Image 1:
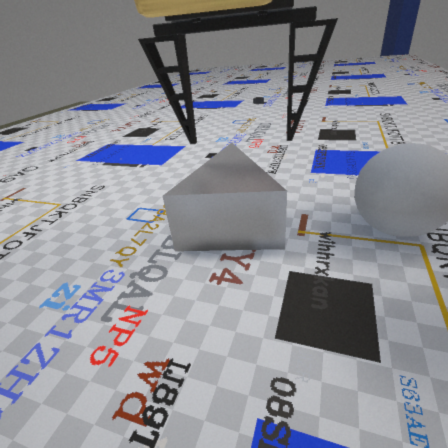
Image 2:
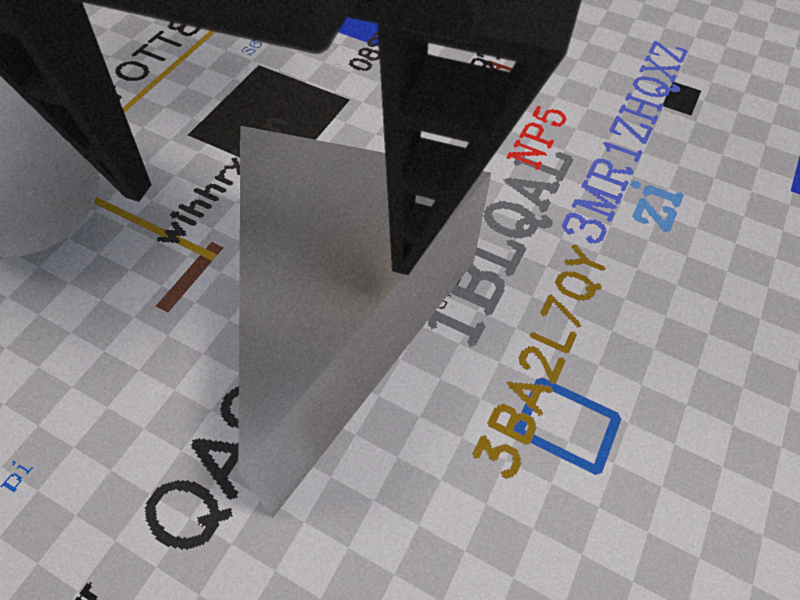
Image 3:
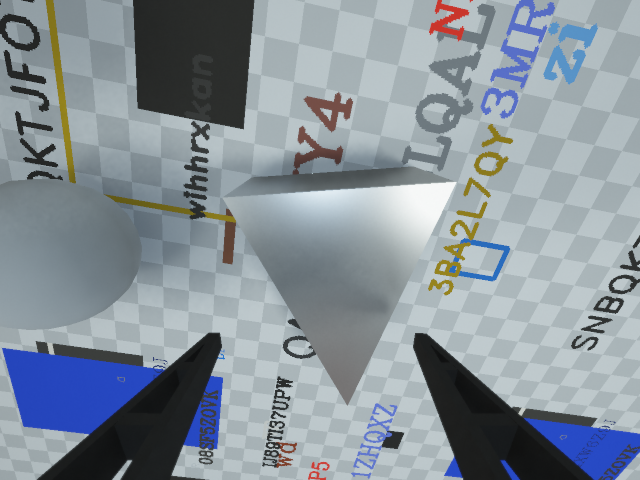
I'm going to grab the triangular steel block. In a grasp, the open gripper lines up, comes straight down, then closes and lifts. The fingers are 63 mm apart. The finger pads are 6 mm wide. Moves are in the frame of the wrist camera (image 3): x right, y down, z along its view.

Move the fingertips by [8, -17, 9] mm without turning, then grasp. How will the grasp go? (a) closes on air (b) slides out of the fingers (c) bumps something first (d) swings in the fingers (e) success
a

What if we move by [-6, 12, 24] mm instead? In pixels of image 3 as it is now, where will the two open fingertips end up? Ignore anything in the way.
[226, 348] and [379, 349]

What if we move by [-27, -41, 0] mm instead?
[139, 215] and [332, 216]

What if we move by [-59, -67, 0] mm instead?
[39, 134] and [232, 135]

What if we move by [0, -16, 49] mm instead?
[255, 273] and [381, 274]

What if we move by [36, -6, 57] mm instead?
[326, 289] and [445, 289]

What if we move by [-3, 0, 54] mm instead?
[251, 302] and [373, 303]
